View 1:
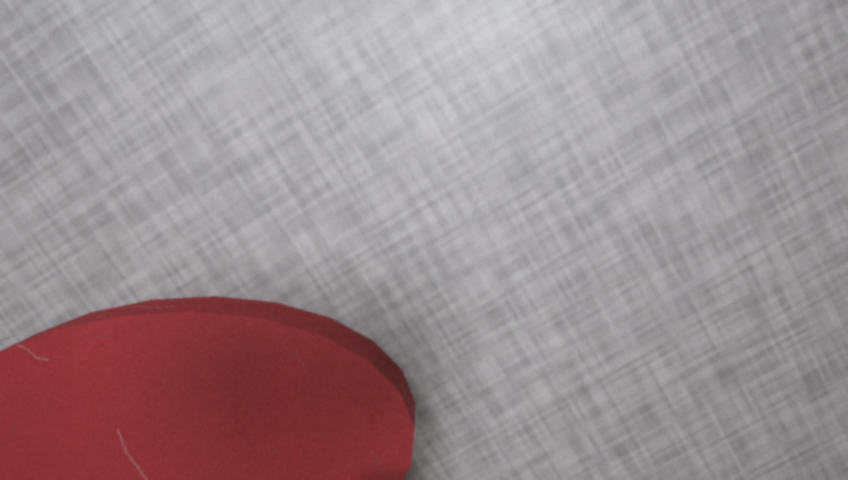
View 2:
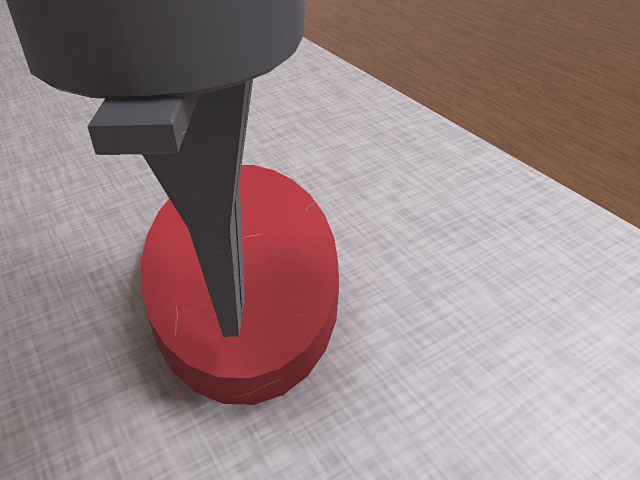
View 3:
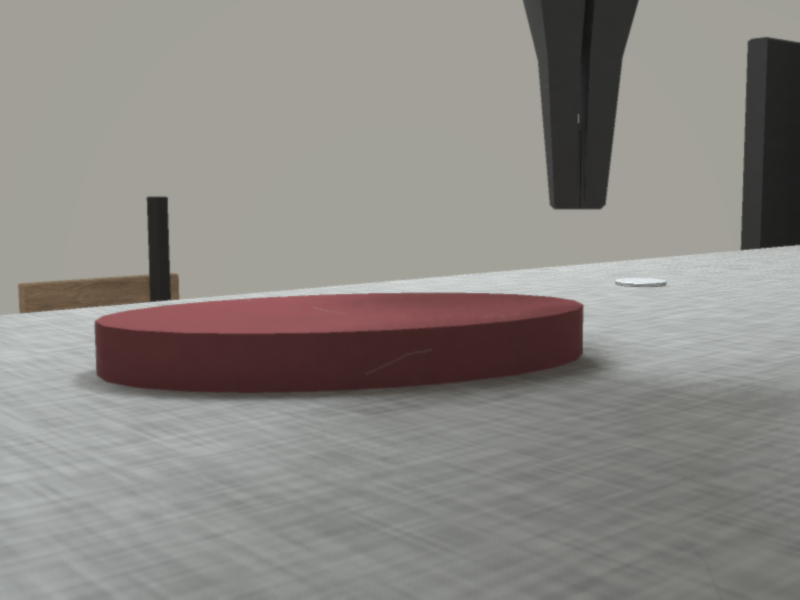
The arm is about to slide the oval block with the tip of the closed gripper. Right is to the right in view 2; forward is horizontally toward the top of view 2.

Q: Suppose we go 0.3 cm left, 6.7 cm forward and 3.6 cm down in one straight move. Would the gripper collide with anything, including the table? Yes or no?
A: Yes
